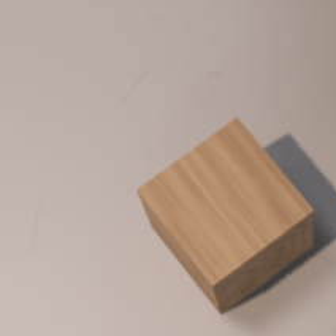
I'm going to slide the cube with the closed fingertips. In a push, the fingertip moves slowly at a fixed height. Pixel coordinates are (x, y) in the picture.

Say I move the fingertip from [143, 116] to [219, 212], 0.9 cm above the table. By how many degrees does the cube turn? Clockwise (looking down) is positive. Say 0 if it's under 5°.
0
